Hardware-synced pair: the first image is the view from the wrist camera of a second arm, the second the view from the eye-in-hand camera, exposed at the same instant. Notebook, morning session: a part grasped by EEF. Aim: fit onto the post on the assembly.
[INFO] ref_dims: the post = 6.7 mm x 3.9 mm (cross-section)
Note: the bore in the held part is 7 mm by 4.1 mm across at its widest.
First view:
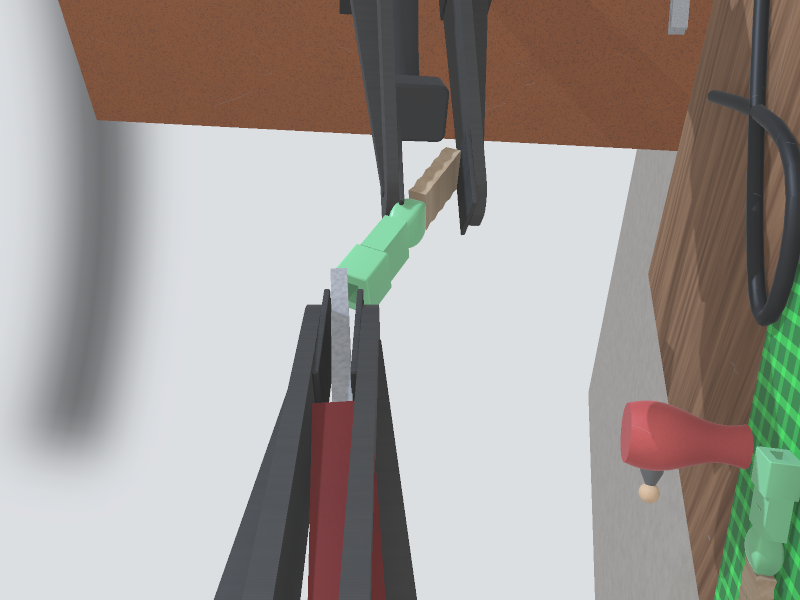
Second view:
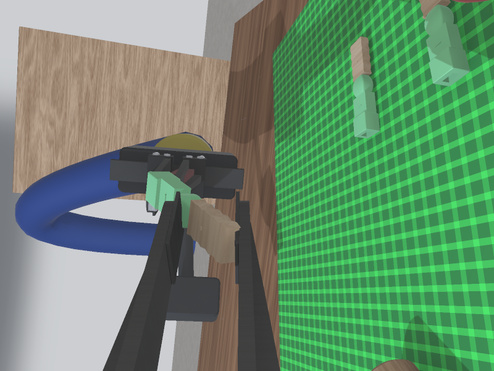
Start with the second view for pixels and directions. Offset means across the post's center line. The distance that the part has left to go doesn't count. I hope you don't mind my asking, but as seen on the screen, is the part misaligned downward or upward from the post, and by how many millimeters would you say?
Upward, 8.8 mm
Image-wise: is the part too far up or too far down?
Too far up
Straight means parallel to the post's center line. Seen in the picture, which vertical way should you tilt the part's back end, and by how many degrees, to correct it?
Up, 11°
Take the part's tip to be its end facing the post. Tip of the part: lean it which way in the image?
Right
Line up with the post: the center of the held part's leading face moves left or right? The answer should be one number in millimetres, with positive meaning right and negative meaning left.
-3.7
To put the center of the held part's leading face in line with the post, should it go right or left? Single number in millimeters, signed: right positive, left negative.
-3.7
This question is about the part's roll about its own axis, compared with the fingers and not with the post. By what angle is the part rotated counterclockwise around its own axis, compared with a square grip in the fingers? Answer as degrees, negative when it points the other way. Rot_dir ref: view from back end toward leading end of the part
-10
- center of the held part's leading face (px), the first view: [352, 293]
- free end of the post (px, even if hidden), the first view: [339, 278]
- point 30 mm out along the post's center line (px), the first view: [337, 216]
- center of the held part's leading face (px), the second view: [157, 185]
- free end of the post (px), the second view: [152, 203]
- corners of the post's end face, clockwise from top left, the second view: [149, 197], [155, 197], [155, 210], [149, 209]
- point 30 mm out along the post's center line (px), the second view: [135, 216]
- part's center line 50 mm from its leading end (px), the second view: [211, 229]
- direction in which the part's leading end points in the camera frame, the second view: [-0.53, -0.29, 0.80]
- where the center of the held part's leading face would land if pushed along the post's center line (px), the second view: [160, 184]
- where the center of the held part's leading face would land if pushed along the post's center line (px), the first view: [353, 306]
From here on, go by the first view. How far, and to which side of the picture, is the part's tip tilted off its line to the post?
32° to the left
